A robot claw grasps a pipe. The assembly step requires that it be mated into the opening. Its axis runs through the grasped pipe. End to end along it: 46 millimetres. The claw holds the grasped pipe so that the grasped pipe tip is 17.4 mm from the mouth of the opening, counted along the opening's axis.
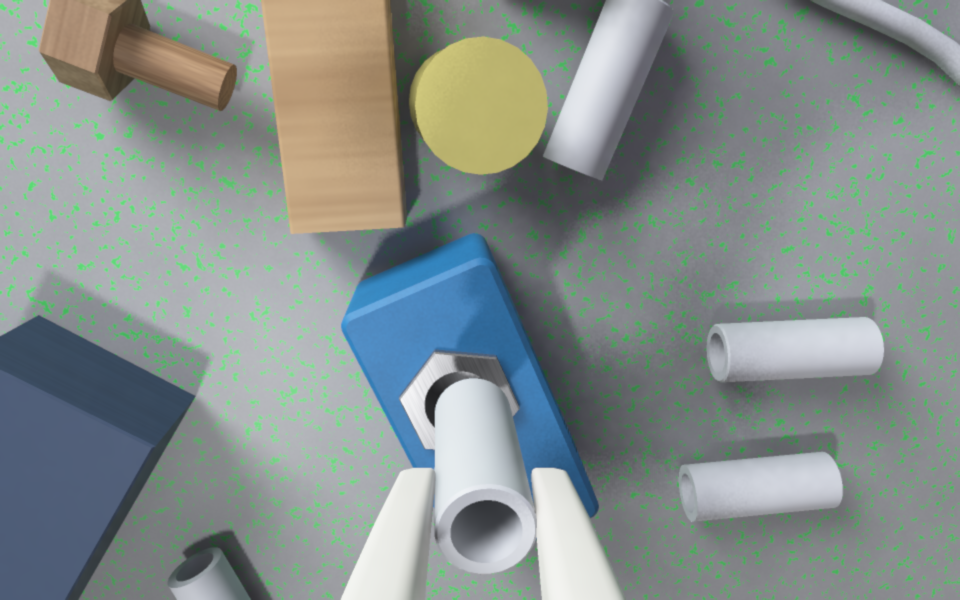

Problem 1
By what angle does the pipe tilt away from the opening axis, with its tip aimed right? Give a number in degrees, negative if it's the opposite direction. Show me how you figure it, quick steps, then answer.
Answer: Tip at (473, 413)
30 mm back along its center line: (480, 481)
If it were straight, that would be at (480, 481)
The difference has a component of 0.0 px left
At about 5.22 px/mm, that's 0.0 / 5.22 = 0.0 mm
Its back end leans asin(0.0 / 30) = 0° that way
Final answer: 0
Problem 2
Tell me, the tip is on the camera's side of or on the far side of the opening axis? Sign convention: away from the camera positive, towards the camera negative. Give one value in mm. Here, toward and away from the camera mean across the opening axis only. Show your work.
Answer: Tip at (473, 413), opening at (459, 404)
Gap along the axis ≈ 17.4 mm
Pushed straight in, it lands at (469, 384)
Its miss has a component of 19.2 px towards the camera
Scale that way ≈ 3.58 px/mm
Offset = 19.2 / 3.58 = 5.4 mm
Final answer: -5.4
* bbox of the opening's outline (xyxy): [424, 371, 495, 436]
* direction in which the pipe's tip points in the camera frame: [-0.06, -0.28, 0.96]
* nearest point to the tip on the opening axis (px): (462, 435)
